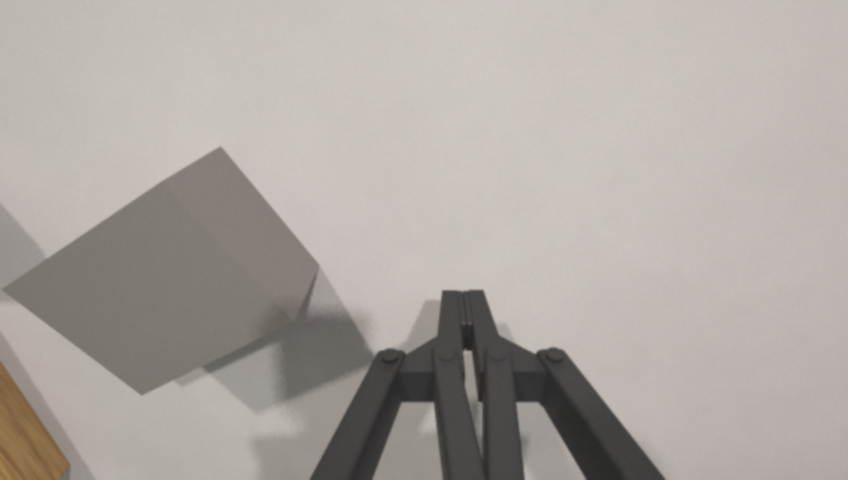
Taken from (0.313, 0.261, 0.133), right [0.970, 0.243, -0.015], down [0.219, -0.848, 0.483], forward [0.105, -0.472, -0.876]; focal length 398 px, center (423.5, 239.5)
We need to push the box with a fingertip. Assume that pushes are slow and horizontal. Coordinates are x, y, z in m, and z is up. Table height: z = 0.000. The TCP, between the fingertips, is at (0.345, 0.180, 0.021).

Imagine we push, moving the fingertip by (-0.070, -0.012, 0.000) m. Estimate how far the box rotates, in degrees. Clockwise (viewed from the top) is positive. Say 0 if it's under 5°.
0
